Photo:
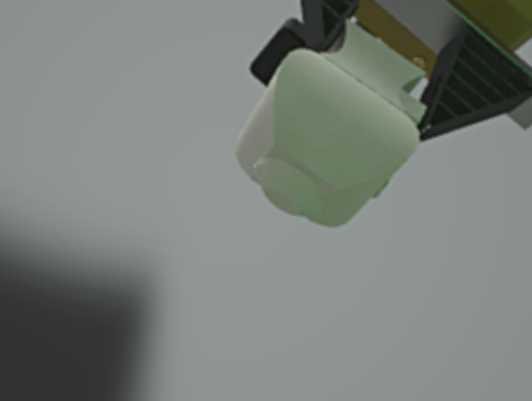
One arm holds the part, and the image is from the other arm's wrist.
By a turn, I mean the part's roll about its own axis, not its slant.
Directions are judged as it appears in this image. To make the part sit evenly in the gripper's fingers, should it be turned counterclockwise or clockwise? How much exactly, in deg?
Clockwise, 8°
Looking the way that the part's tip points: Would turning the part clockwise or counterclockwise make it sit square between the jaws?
Counterclockwise
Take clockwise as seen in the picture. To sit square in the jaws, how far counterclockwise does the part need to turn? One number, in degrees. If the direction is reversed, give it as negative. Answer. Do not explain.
-8
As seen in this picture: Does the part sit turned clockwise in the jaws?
No
